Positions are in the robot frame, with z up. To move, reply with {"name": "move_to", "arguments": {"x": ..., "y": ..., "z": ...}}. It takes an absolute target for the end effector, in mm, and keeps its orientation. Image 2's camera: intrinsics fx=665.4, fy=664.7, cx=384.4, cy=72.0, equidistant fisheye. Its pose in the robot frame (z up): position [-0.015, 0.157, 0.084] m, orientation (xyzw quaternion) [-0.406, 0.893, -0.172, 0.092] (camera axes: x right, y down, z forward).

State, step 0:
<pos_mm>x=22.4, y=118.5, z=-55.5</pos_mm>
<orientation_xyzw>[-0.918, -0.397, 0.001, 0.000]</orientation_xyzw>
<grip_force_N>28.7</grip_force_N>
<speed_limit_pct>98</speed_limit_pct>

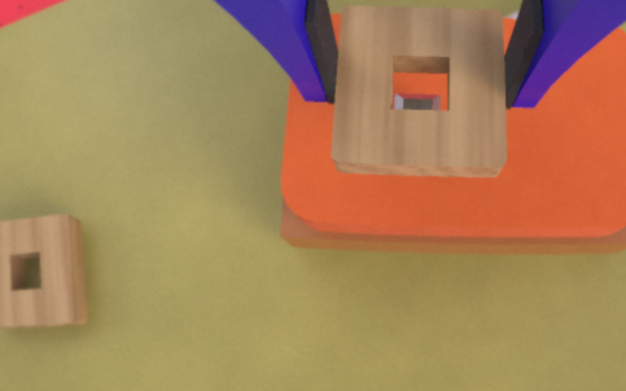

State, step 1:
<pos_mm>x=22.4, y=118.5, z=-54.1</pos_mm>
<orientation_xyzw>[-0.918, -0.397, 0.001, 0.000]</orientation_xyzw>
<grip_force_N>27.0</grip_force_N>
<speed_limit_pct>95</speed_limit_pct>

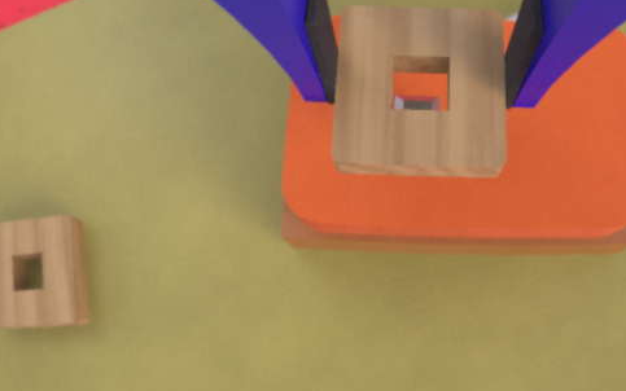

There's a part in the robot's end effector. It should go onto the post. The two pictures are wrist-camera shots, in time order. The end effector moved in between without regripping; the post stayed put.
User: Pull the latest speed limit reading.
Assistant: 95%

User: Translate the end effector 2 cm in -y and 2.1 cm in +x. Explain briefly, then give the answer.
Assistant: Now at x=22.4, y=118.5, z=-54.1
Move by x=21.0, y=-20.0, z=0.0
x: 22.4 + 21.0 = 43.4
y: 118.5 - 20.0 = 98.5
z: -54.1 + 0.0 = -54.1
=> {"name": "move_to", "arguments": {"x": 43.4, "y": 98.5, "z": -54.1}}

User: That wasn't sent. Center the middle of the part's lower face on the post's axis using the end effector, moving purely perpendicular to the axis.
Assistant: {"name": "move_to", "arguments": {"x": 22.6, "y": 118.7, "z": -54.1}}

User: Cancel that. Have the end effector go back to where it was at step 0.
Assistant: {"name": "move_to", "arguments": {"x": 22.4, "y": 118.5, "z": -55.5}}
